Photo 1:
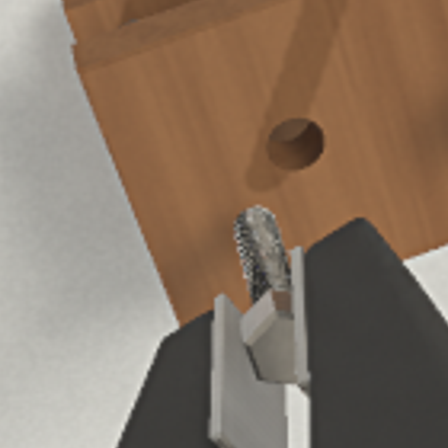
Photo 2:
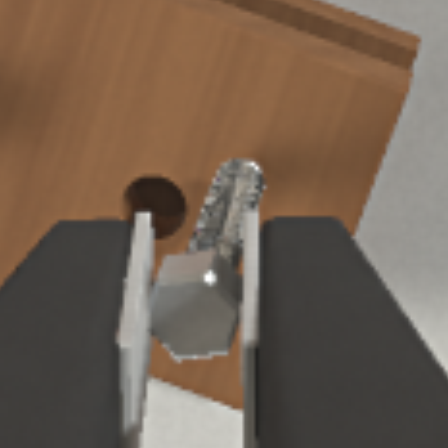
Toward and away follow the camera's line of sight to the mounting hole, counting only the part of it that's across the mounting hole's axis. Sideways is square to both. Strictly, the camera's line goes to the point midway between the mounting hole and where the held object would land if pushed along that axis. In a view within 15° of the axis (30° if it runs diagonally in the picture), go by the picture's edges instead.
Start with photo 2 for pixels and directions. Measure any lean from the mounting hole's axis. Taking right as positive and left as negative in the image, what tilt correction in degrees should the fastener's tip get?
3°
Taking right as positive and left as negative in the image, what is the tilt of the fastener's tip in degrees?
-3°
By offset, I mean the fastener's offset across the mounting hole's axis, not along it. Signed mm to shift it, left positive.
4.9 mm
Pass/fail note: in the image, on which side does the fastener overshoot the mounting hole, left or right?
Right
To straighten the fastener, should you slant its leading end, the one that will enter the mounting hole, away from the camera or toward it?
away
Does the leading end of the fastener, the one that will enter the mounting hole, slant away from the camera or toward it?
toward
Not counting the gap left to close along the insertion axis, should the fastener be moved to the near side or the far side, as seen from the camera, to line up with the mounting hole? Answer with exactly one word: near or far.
far
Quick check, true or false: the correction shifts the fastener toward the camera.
False
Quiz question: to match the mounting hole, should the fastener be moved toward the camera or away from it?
Away from it
